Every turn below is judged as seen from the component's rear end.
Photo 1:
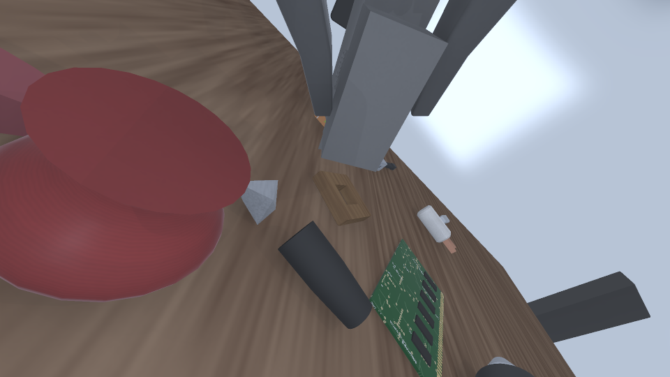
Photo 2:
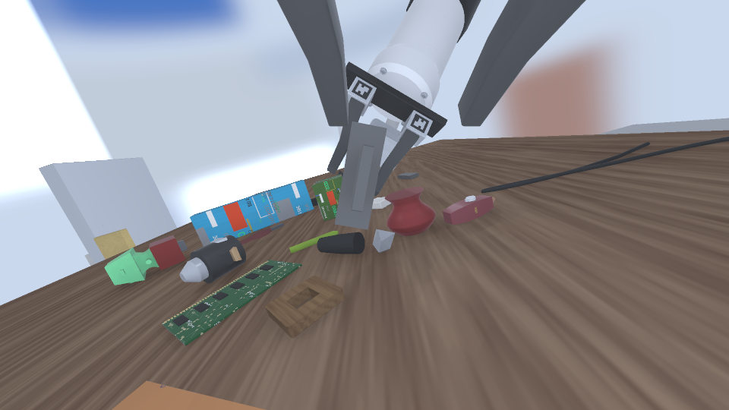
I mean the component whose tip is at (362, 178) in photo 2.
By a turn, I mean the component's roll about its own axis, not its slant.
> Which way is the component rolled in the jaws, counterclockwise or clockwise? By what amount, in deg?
clockwise, 18°

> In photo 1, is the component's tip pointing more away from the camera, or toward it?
away

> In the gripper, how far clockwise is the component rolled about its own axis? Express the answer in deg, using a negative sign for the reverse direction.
18
